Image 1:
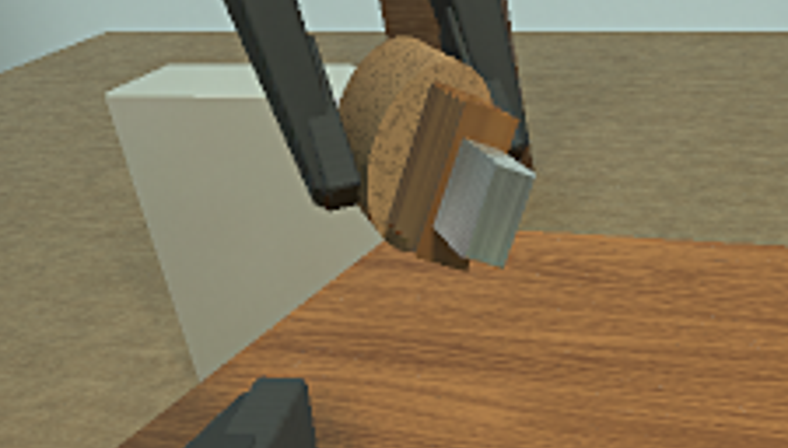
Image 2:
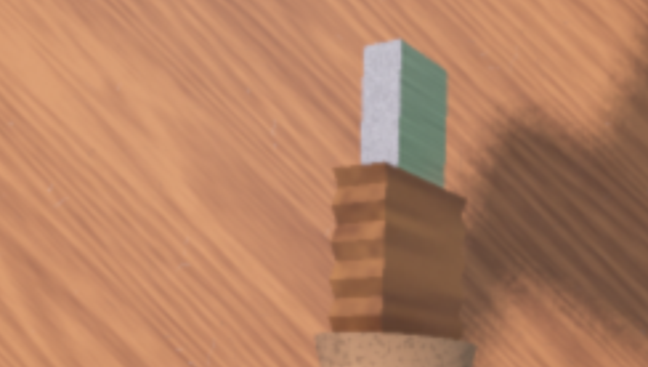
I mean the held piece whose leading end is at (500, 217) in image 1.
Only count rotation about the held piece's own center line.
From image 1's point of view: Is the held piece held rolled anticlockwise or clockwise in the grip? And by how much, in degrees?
clockwise, 31°

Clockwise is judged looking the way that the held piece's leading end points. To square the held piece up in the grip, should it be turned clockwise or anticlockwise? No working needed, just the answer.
clockwise

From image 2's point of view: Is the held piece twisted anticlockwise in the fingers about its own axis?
yes

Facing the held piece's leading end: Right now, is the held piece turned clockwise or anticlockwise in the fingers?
clockwise
